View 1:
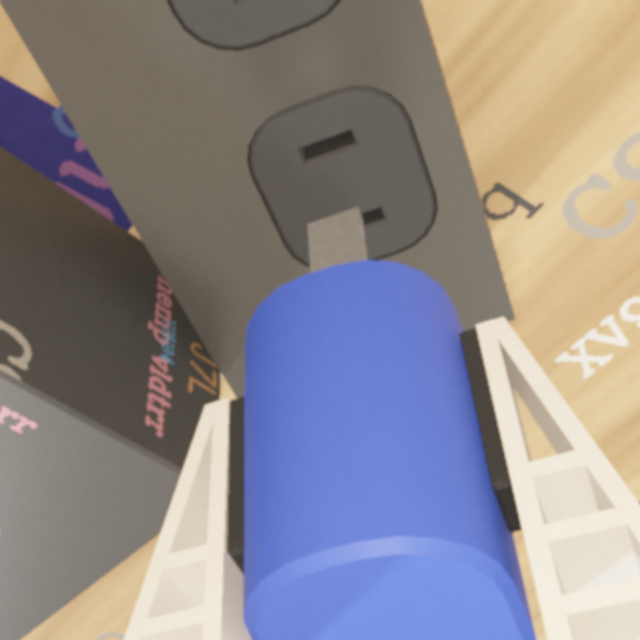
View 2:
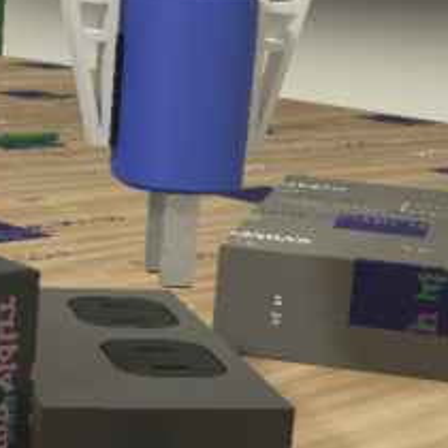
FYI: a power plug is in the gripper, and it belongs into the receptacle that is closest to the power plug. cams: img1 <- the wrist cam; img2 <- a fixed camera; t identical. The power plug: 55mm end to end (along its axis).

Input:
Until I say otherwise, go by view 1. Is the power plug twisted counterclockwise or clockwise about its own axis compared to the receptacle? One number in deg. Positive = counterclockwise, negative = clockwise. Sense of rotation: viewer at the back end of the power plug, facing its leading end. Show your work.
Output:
Across its leading end, its midline runs from [327, 266] to [376, 250]
Matched to the receptacle, that would run from [327, 266] to [376, 250]
So it's rolled about 0°
=> 0
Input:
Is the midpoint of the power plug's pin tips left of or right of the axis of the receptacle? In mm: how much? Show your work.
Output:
Leading end at [351, 258], receptacle at [344, 185]
Gap along the axis ≈ 15.5 mm
Pushed straight in, it lands at [342, 187]
Its miss has a component of 1.8 px left
Scale that way ≈ 7.57 px/mm
Offset = 1.8 / 7.57 = 0.2 mm
=> Left, 0.2 mm
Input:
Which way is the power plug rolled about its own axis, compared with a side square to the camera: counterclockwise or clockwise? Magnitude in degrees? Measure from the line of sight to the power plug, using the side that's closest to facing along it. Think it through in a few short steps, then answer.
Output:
Across its leading end, its midline runs from [327, 266] to [376, 250]
Square to the camera, that would run from [325, 261] to [377, 255]
So it's rolled about 13° counterclockwise
=> Counterclockwise, 13 deg
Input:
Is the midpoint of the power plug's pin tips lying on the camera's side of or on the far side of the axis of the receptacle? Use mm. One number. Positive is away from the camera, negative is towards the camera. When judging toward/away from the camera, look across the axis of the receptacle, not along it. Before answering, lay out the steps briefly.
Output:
View 1: leading end at [351, 258], receptacle at [344, 185]
View 2: leading end at [167, 279], receptacle at [162, 357]
Let g be the gap along the axis, d the offset away from view 1's camera, and s the offset to the right in view 1
s ≈ -0.2 mm
In view 1 it looks 8.7 mm out along the axis: 0.56 g + 0.83 d = 8.7
In view 2 it looks 14.9 mm out along the axis: 0.97 g - 0.26 d + 0.01 s = 14.9
Solving: g = 15.4 mm, d = 0.1 mm
=> 0.1
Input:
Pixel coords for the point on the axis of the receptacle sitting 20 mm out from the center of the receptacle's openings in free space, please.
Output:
[356, 280]
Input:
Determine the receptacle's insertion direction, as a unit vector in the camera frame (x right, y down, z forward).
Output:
[-0.01, -0.72, 0.70]
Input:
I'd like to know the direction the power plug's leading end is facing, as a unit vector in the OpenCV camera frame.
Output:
[0.00, -0.72, 0.70]
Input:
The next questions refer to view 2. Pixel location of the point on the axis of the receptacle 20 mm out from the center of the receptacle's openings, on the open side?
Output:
[170, 256]
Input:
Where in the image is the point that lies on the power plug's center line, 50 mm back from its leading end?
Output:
[187, 11]
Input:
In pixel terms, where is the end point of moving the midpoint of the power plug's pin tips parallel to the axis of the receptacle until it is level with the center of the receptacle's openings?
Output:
[161, 357]
